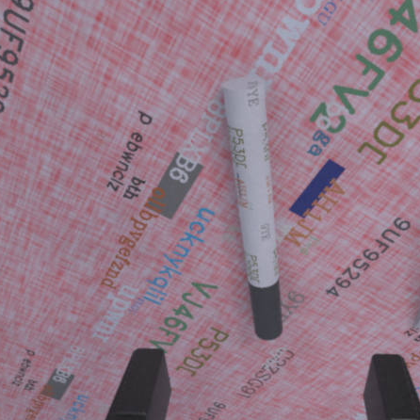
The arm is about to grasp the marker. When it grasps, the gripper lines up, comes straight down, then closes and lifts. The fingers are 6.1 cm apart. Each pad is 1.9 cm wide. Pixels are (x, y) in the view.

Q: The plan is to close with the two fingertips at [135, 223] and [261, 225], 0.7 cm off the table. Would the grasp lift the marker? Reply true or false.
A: false
